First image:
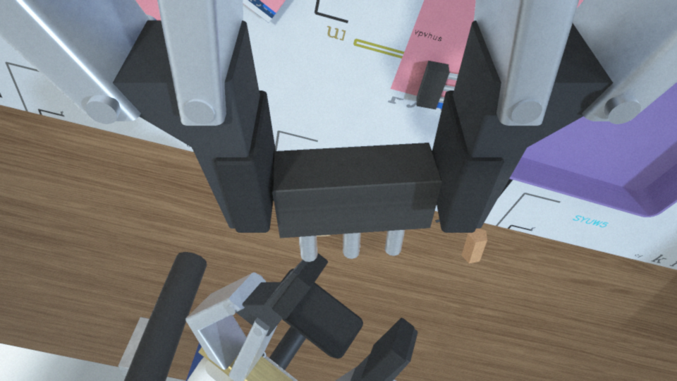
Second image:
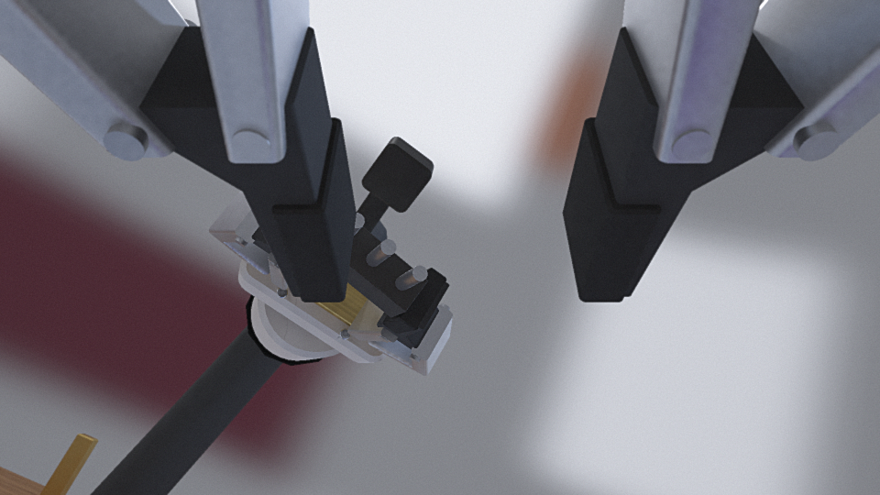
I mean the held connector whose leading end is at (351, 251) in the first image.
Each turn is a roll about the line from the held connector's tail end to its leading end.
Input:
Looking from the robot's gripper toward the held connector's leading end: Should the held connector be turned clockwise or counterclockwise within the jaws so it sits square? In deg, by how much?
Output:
clockwise, 4.9°

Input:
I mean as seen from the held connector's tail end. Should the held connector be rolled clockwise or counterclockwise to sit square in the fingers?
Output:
clockwise

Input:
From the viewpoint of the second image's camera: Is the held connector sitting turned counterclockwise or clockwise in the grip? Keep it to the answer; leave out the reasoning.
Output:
clockwise
